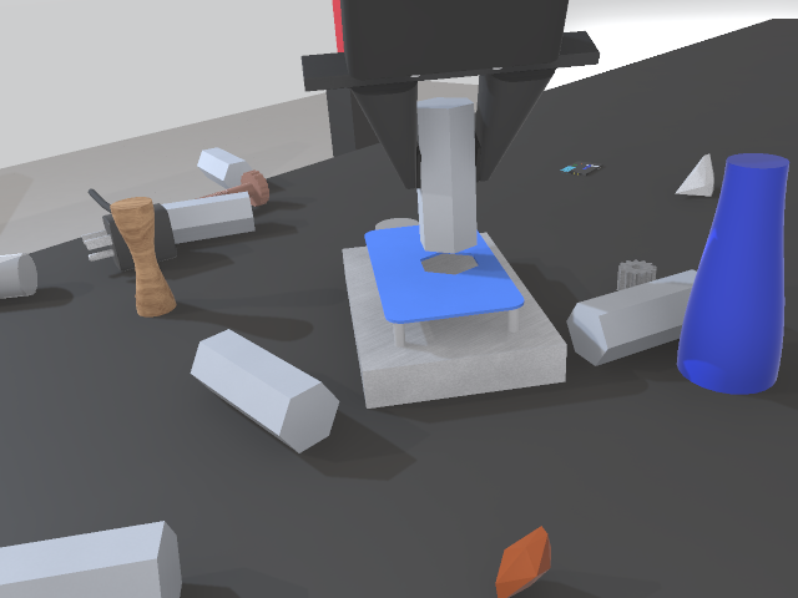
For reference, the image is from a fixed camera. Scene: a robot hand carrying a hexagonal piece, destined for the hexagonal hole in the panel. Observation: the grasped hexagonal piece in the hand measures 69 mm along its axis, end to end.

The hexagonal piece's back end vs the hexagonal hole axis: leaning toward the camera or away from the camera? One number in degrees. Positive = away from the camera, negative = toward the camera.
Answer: 0
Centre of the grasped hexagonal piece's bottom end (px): (448, 242)
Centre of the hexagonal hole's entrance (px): (449, 262)
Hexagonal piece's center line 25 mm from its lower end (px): (446, 195)
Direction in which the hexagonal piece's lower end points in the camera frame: [0.07, 0.90, 0.43]
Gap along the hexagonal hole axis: 10.5 mm
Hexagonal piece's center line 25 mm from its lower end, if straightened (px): (446, 195)
